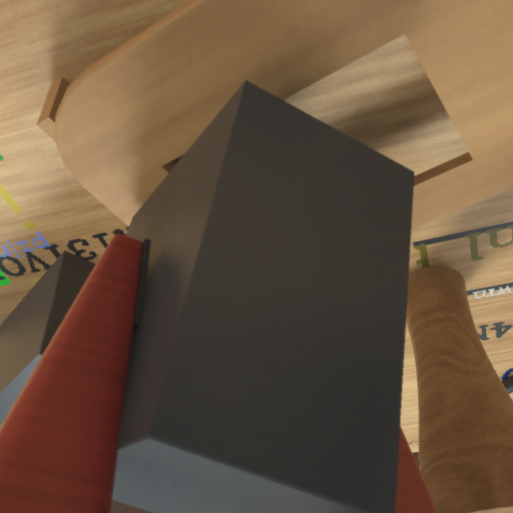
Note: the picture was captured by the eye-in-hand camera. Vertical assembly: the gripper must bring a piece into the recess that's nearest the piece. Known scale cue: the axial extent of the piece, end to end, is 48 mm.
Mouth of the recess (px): (316, 163)
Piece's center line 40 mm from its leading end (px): (201, 432)
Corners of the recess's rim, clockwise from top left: (161, 166), (404, 33), (473, 159), (252, 257)
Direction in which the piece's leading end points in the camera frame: [0.21, -0.80, 0.56]
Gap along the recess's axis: 9.0 mm
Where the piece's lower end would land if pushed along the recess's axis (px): (253, 161)
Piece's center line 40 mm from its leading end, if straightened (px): (265, 416)
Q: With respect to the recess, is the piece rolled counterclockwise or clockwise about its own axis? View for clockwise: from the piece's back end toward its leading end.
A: Counterclockwise
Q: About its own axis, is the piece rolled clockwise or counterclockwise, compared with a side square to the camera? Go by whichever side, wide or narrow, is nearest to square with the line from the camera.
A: Clockwise
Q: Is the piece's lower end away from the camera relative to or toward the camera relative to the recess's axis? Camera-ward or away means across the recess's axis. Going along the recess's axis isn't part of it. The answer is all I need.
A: Toward
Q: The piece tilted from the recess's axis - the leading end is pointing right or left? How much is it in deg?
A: Right, 13°
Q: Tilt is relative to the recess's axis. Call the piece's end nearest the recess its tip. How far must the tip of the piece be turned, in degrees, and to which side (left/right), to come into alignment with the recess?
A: 13 degrees, left
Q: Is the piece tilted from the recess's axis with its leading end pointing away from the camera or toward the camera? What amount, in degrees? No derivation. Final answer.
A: Toward, 9°
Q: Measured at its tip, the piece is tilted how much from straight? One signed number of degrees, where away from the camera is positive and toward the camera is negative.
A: -9°
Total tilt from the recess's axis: 16°
